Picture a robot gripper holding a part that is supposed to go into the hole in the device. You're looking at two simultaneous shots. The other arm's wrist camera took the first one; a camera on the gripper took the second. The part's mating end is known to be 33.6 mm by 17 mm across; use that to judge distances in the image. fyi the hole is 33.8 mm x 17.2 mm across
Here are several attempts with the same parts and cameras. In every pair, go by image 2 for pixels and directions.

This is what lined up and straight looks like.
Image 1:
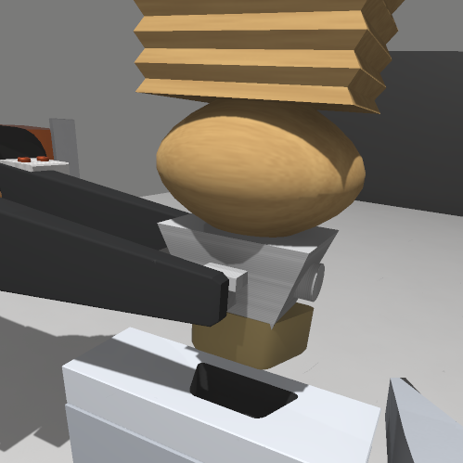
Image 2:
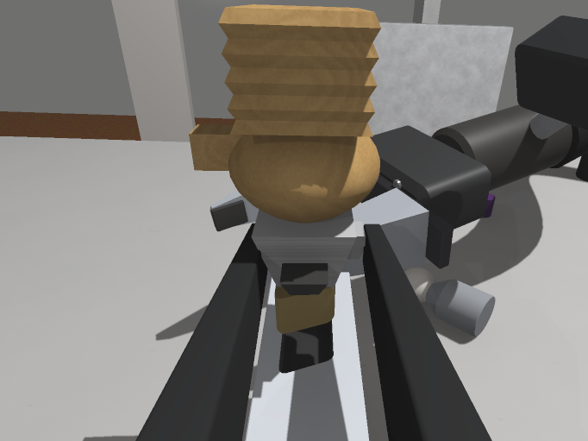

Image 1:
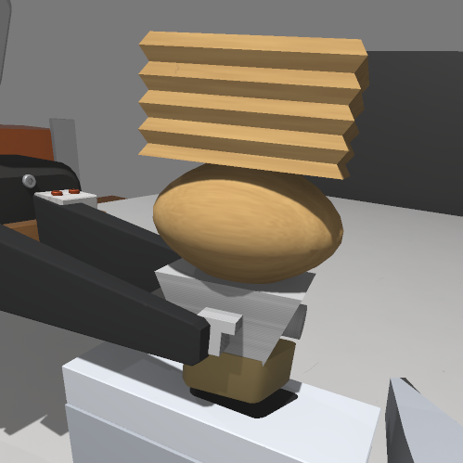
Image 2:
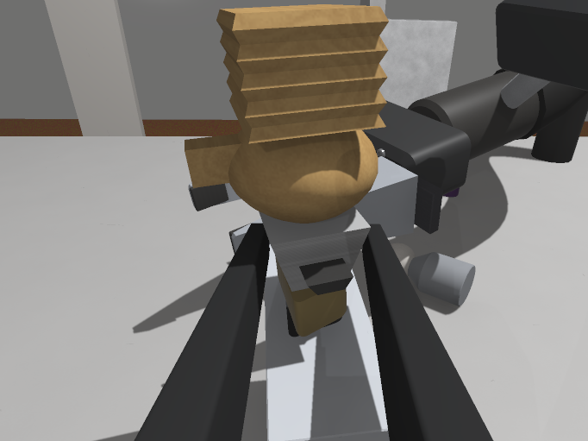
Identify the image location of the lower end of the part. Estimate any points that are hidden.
(312, 299)
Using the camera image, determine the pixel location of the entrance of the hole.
(312, 300)
